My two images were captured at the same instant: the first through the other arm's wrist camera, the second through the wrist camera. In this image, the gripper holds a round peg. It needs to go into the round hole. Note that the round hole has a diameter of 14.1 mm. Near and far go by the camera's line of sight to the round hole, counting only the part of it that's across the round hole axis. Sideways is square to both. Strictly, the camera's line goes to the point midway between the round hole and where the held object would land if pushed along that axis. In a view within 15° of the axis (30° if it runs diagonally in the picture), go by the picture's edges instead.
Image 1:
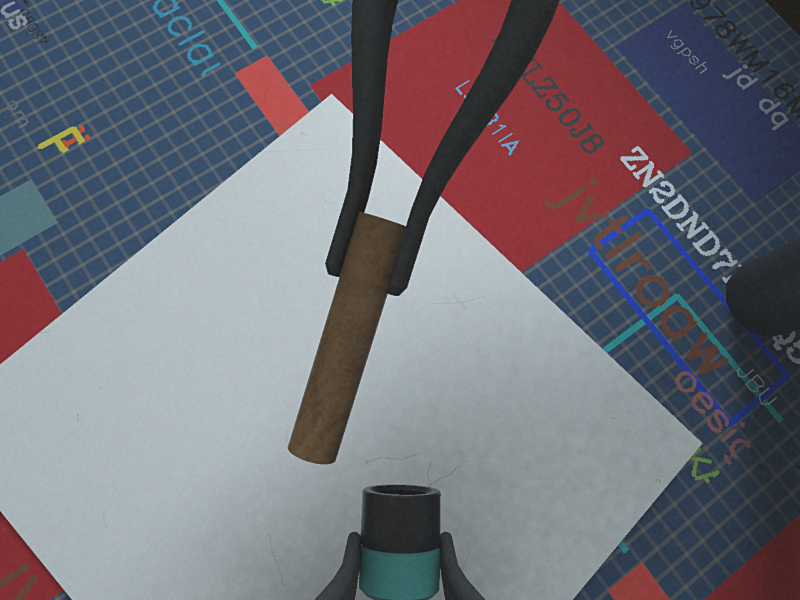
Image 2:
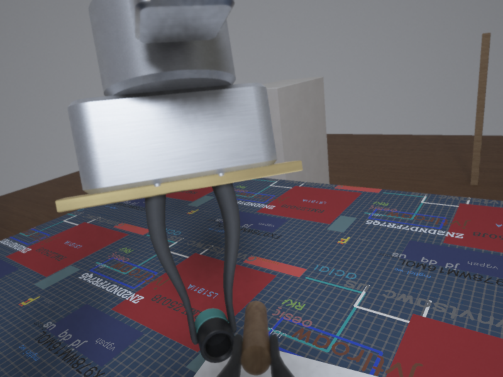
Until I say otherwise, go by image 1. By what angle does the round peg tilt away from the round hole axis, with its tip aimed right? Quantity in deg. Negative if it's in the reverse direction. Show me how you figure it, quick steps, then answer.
Tip at (311, 452)
50 mm back along its center line: (379, 233)
If it were straight, that would be at (322, 232)
The difference has a component of 58.8 px right
At about 4.51 px/mm, that's 58.8 / 4.51 = 13.0 mm
Its back end leans asin(13.0 / 50) = 15° that way, so its tip points left
Final answer: -15
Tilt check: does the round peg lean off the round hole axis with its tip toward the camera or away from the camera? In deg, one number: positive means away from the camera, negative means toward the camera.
15
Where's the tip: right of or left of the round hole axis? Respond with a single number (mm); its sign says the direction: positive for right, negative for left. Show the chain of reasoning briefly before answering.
Tip at (311, 452), round hole at (401, 489)
Gap along the axis ≈ 10.4 mm
Pushed straight in, it lands at (309, 502)
Its miss has a component of 91.0 px left
Scale that way ≈ 4.28 px/mm
Offset = 91.0 / 4.28 = 21.3 mm
Final answer: -21.3
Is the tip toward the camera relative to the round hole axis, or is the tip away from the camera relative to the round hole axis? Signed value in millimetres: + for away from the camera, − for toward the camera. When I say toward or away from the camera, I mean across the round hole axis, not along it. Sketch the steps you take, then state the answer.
Image 1: tip at (311, 452), round hole at (401, 489)
Image 2: tip at (256, 311), round hole at (218, 346)
Let g be the gap along the axis, d the offset away from image 1's camera, and s the offset to the right in image 1
s ≈ -21.2 mm
In image 1 it looks 7.2 mm out along the axis: 0.99 g + 0.14 d + 0.01 s = 7.2
In image 2 it looks -8.3 mm out along the axis: 0.6 g + 0.8 d - 0.08 s = -8.3
Solving: g = 10.4 mm, d = -20.3 mm
Final answer: -20.3
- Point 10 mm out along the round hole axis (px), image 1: (402, 448)
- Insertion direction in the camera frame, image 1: [-0.02, 0.99, -0.17]
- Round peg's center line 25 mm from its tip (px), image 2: (255, 330)
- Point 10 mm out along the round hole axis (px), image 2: (222, 358)
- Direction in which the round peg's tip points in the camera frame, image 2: [0.01, 0.00, 1.00]
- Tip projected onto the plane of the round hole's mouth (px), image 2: (250, 301)
